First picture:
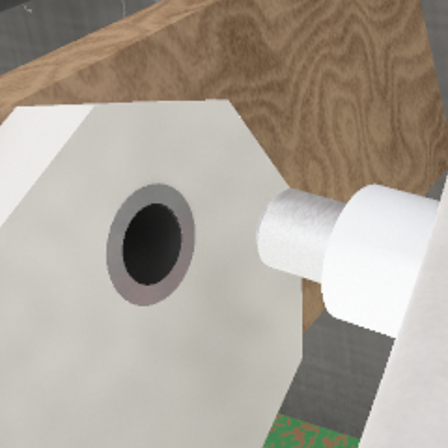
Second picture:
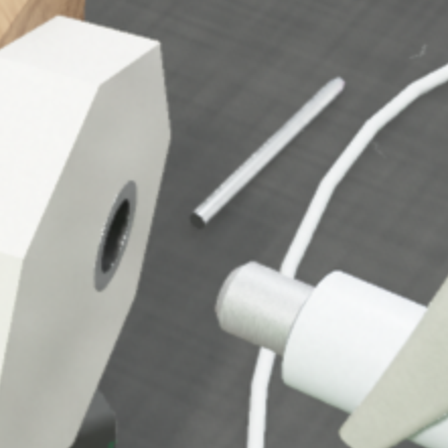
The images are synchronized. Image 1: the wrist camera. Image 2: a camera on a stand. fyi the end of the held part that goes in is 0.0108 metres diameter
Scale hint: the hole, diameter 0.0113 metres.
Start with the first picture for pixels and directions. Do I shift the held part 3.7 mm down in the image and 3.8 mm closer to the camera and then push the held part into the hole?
No. Tilt the held part's rear end 11° up in the image and 5° closer to the camera, pivoting on its leading end. Then make that move, and guide it straight in.
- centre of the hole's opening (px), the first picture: (153, 243)
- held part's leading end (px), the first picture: (273, 224)
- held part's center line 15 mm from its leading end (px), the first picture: (366, 252)
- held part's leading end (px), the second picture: (229, 292)
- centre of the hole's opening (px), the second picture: (115, 236)
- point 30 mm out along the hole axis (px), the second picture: (312, 294)
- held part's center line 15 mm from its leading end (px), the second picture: (320, 331)
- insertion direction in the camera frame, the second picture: [-0.90, -0.32, 0.31]
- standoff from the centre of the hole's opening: 17.8 mm
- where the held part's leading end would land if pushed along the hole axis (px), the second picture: (115, 258)
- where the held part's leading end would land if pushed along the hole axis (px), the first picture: (175, 218)
